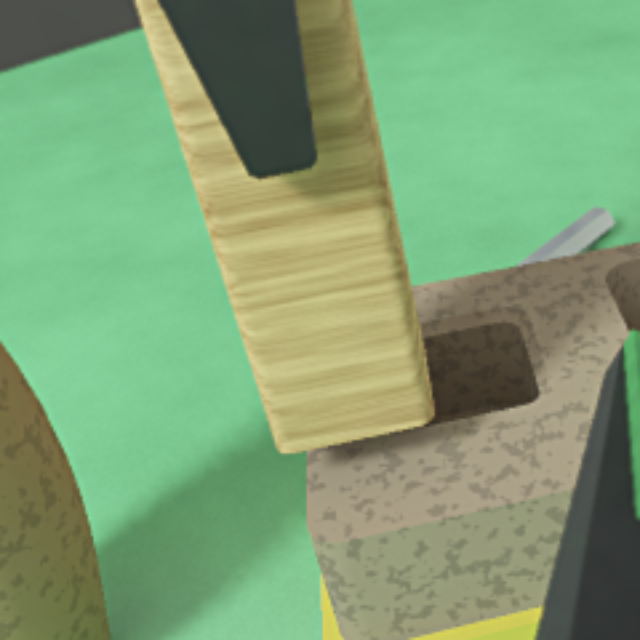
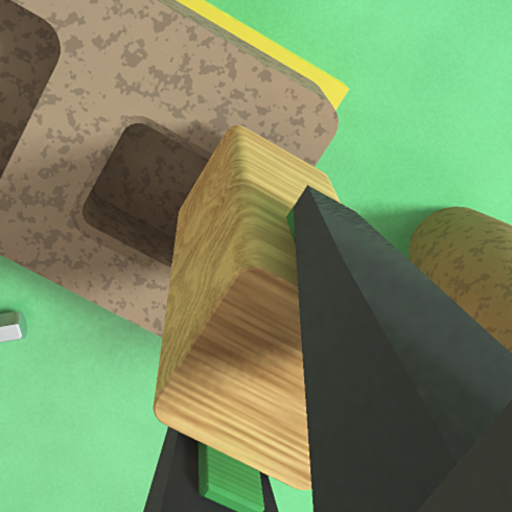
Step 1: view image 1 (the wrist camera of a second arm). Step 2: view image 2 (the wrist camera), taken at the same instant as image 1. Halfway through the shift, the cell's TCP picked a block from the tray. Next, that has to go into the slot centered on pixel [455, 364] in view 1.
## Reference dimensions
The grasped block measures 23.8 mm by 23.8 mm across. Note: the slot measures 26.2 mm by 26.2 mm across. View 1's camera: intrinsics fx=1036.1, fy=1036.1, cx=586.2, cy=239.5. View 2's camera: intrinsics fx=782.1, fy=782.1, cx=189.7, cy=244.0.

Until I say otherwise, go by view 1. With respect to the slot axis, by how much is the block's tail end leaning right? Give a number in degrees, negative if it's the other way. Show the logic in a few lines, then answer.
Tip at (354, 392)
30 mm back along its center line: (312, 229)
If it were straight, that would be at (312, 229)
The difference has a component of 0.0 px right
At about 7.15 px/mm, that's 0.0 / 7.15 = 0.0 mm
Its tail end leans asin(0.0 / 30) = 0° that way
So: 0

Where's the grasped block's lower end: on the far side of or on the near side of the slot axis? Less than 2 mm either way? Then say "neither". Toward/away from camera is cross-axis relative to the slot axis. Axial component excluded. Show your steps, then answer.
View 1: tip at (354, 392), slot at (455, 364)
View 2: tip at (253, 198), slot at (155, 200)
Let g be the gap along the axis, d the offset away from view 1's camera, and s the offset to the right in view 1
s ≈ -17.1 mm
In view 1 it looks -1.2 mm out along the axis: 0.81 g + 0.59 d + 0.03 s = -1.2
In view 2 it looks -4.9 mm out along the axis: 0.32 g + 0.92 d - 0.22 s = -4.9
Solving: g = 8.0 mm, d = -12.2 mm
So: near side
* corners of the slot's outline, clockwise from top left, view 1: (376, 337), (516, 309), (542, 393), (384, 427)
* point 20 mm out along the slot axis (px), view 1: (436, 268)
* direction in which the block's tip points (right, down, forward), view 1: [0.09, 0.86, 0.51]
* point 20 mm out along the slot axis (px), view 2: (148, 232)
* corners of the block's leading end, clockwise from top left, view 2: (232, 120), (334, 177), (272, 271), (174, 218)
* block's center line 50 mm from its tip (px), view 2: (268, 304)
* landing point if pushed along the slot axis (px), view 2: (251, 187)
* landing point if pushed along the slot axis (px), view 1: (364, 431)
